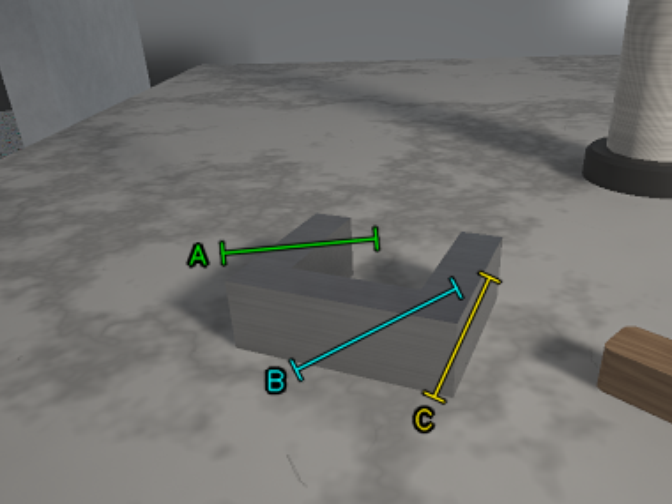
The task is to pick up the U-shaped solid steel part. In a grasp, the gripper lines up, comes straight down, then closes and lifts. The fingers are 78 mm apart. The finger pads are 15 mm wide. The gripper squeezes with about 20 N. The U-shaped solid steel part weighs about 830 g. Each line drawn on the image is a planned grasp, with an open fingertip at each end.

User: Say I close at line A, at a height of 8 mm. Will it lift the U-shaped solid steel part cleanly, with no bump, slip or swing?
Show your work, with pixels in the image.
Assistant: Open fingertips: (222, 253) and (376, 238)
Way in: clear.
Between the pads: nothing. They close 6 mm to the side of it.
Answer: No.
